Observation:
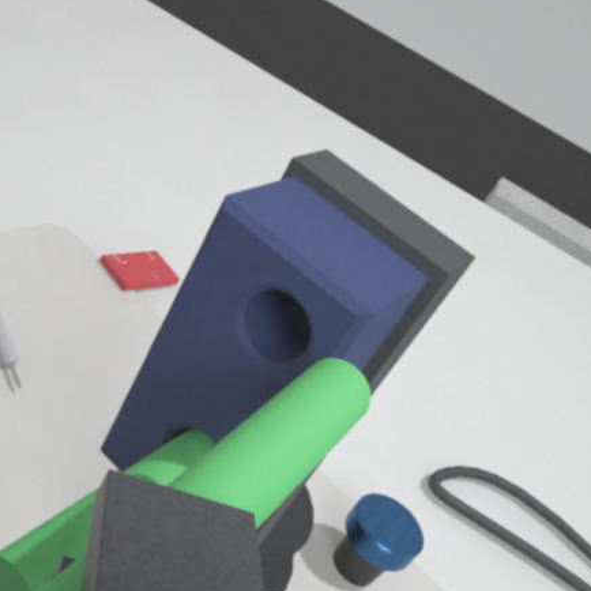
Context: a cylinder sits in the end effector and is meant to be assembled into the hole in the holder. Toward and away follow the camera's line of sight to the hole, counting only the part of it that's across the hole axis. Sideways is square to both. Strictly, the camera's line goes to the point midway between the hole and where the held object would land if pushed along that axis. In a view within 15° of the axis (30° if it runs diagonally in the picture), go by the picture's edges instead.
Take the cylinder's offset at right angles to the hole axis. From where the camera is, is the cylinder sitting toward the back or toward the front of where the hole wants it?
front

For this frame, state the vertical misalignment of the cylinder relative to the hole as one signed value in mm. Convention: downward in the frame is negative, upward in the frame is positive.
-16.2 mm

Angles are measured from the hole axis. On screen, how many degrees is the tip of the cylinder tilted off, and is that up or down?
3°, up

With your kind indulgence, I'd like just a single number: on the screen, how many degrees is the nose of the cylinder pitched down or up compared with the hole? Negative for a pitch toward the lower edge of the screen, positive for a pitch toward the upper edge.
+3°

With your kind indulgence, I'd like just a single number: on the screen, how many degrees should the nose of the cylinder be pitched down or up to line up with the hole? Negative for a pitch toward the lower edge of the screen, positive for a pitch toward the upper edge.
-3°
